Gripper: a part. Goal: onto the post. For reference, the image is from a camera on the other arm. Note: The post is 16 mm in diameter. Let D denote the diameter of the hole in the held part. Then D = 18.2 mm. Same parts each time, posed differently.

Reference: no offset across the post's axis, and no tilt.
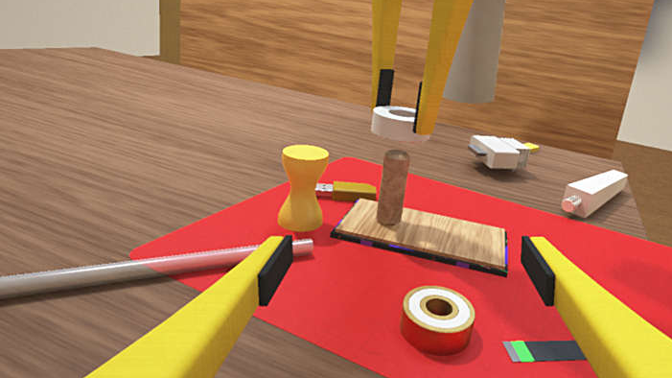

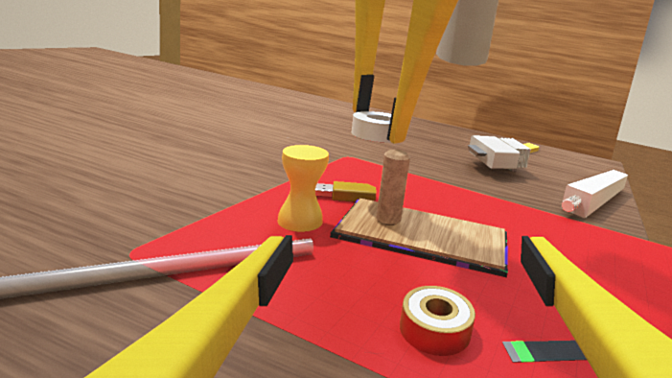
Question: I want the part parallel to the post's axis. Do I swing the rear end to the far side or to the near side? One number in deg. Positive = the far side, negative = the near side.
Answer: -2

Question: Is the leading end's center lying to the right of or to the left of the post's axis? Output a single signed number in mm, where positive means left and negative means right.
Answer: 13.9
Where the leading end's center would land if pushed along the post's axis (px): (377, 136)
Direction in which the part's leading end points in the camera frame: [-0.13, 0.96, 0.23]

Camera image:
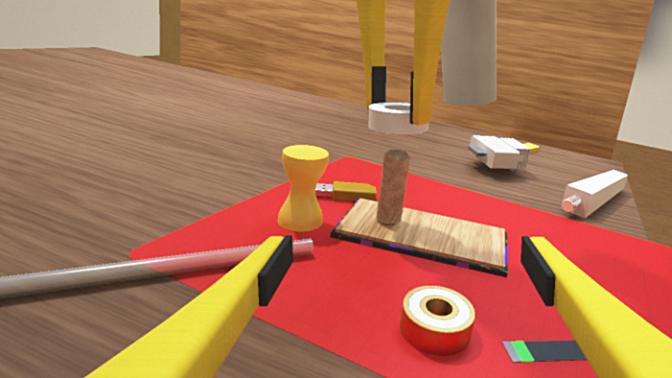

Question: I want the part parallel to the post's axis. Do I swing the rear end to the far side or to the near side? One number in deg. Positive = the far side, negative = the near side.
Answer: -2

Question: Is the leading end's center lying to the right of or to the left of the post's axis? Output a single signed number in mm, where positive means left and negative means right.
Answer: 1.6
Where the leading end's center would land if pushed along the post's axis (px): (395, 152)
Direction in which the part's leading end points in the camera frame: [-0.05, 0.97, 0.23]

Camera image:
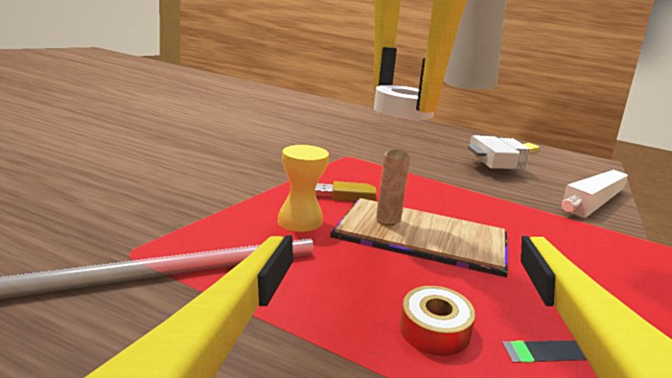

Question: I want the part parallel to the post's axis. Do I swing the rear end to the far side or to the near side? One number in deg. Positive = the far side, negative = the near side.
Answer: 0

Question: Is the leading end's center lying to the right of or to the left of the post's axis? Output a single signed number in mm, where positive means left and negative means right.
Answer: 0.0
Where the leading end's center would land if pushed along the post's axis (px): (397, 152)
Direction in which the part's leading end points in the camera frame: [-0.14, 0.95, 0.26]
